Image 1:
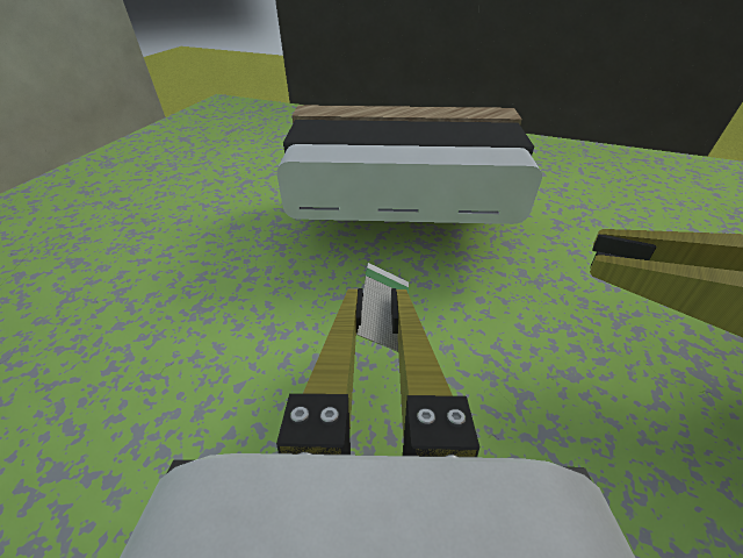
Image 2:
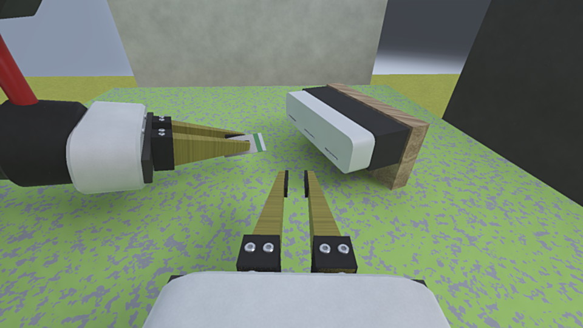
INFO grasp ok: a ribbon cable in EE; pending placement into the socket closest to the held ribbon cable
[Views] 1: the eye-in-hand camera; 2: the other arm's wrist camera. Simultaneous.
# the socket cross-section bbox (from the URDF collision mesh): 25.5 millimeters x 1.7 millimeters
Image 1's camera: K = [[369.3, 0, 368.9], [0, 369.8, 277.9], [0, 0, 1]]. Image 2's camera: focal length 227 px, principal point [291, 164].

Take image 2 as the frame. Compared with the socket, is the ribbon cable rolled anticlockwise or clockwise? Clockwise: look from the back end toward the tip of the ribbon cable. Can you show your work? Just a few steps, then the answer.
Across its tip, its midline runs from [260, 132] to [266, 150]
Matched to the socket, that would run from [260, 136] to [266, 146]
So it's rolled about 29° clockwise
=> Clockwise
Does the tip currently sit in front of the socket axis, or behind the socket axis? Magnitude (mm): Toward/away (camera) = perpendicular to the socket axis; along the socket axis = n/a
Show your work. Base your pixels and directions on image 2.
Image 2: tip at [263, 141], socket at [309, 133]
Image 1: tip at [388, 273], socket at [398, 210]
Let g be the gap along the axis, d the offset away from image 2's camera, and s the offset downward in image 2
s ≈ -0.7 mm
In image 2 it looks 54.2 mm out along the axis: 0.9 g + 0.44 d = 54.2
In image 1 it looks -6.2 mm across the axis (right is positive): -0.9 d + 0.43 s = -6.2
Solving: g = 57.0 mm, d = 6.6 mm
=> 6.6 mm behind
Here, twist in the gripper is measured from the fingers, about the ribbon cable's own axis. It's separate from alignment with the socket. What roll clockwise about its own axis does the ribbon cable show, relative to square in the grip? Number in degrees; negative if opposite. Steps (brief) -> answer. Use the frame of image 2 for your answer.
Across its tip, its midline runs from [260, 132] to [266, 150]
Square in the fingers, that would run from [260, 136] to [266, 146]
So it's rolled about 29° clockwise
=> 29
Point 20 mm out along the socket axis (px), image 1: [398, 228]
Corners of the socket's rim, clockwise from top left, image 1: [378, 208], [418, 209], [418, 212], [378, 211]
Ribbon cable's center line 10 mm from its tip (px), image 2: [255, 142]
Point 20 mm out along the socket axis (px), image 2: [294, 136]
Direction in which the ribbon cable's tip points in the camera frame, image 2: [0.93, -0.19, 0.31]
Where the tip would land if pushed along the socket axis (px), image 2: [306, 133]
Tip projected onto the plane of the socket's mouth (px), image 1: [388, 213]
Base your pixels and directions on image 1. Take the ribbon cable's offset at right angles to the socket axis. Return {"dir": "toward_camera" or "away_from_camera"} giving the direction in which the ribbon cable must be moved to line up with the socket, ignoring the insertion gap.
{"dir": "toward_camera"}
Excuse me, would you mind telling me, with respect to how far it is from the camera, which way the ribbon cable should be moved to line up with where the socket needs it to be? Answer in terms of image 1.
Nearer the camera
